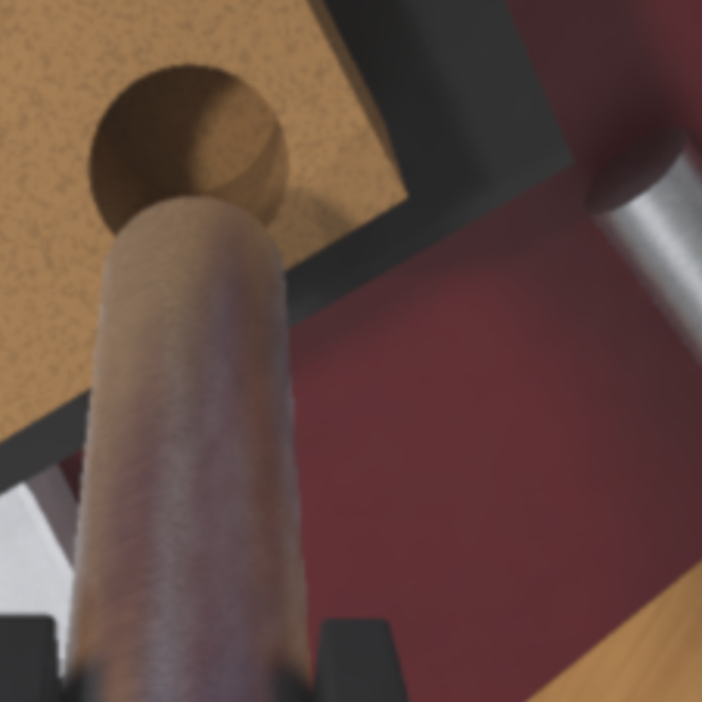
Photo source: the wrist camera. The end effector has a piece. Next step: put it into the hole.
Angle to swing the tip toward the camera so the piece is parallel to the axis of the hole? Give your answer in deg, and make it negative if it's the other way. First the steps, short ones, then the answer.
If it were straight, the piece would be seen about 23° from end-on
It's seen about 30° from end-on
Its tail end leans 30 - 23 = 7° away from the camera, so its tip points toward the camera
Final answer: -7

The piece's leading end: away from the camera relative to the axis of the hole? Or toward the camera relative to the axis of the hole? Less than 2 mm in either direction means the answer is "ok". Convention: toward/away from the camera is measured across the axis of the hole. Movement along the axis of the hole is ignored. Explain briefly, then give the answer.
Tip at [193, 283], hole at [188, 171]
Gap along the axis ≈ 20.1 mm
Pushed straight in, it lands at [193, 219]
Its miss has a component of 48.0 px away from the camera
Scale that way ≈ 7.79 px/mm
Offset = 48.0 / 7.79 = 6.2 mm
Final answer: Away
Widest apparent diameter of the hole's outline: 206 px
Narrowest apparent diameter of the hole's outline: 199 px
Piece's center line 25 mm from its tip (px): [191, 405]
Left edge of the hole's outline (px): [88, 173]
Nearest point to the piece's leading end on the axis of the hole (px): [188, 233]
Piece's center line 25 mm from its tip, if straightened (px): [194, 381]
